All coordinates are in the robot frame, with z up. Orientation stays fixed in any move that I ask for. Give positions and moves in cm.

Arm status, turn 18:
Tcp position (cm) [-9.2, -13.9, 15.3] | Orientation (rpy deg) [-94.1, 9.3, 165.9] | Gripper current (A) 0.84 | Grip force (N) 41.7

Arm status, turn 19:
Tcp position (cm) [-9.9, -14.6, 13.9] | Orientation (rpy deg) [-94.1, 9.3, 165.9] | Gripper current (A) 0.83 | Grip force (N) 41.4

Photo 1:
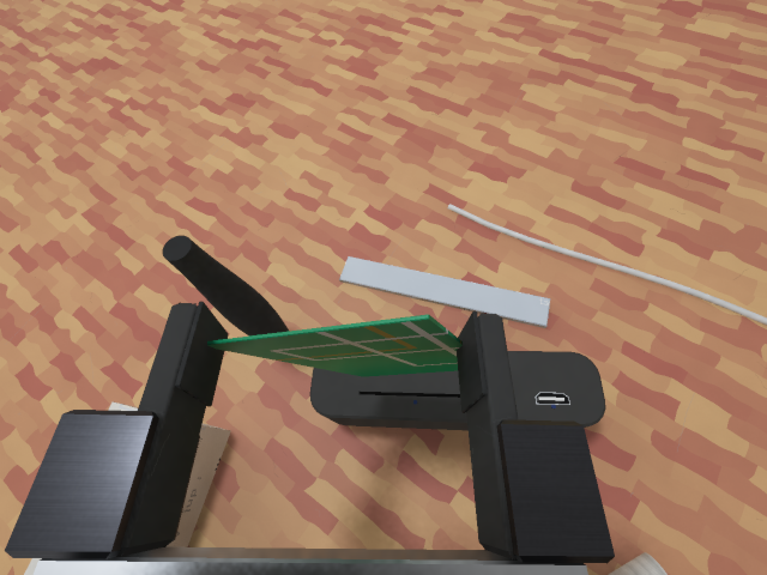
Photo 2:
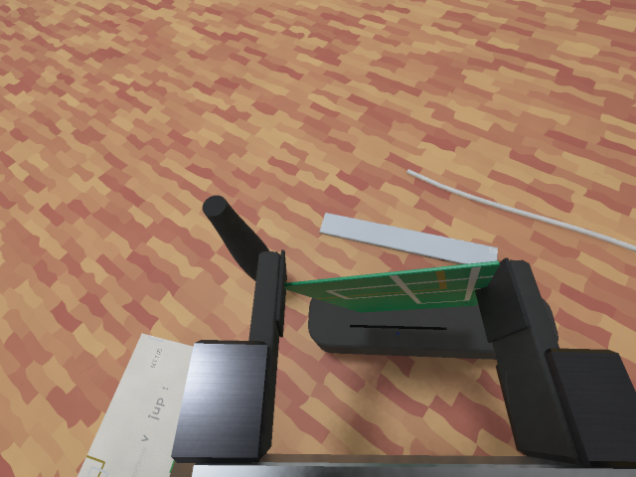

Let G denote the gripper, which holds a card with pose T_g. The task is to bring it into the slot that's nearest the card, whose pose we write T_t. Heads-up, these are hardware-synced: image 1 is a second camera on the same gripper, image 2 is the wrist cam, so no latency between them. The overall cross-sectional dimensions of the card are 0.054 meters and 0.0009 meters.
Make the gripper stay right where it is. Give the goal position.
[-9.9, -14.6, 13.9]
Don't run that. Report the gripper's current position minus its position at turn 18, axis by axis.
[-0.7, -0.7, -1.4]
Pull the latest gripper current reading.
0.83 A
